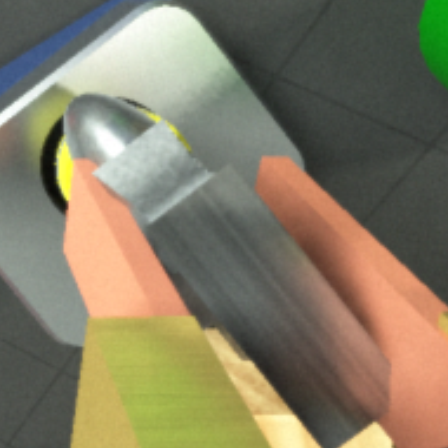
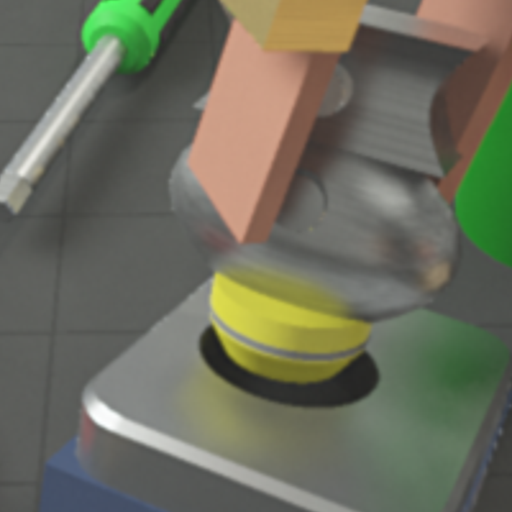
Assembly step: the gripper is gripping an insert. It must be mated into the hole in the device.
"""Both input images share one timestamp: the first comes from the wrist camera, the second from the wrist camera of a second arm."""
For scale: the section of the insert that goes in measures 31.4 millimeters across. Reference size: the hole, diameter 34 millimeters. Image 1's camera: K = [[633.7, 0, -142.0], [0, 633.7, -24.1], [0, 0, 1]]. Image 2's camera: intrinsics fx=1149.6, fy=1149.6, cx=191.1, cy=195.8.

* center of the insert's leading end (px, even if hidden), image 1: (108, 156)
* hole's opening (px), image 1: (108, 163)
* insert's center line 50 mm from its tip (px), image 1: (214, 251)
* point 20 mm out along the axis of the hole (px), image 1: (141, 195)
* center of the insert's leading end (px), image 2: (282, 350)
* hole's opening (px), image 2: (288, 357)
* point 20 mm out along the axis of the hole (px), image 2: (308, 265)
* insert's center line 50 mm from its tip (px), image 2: (332, 110)
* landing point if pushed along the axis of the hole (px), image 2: (282, 351)
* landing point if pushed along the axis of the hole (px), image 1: (107, 155)

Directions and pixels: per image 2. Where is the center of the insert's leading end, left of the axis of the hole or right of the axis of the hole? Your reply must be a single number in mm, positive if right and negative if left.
-1.4

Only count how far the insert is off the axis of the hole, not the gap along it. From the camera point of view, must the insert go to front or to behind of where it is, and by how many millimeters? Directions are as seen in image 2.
To front, 1.6 mm

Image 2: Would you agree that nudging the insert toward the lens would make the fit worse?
No

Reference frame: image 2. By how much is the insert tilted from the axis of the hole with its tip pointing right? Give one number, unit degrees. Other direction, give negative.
0.1
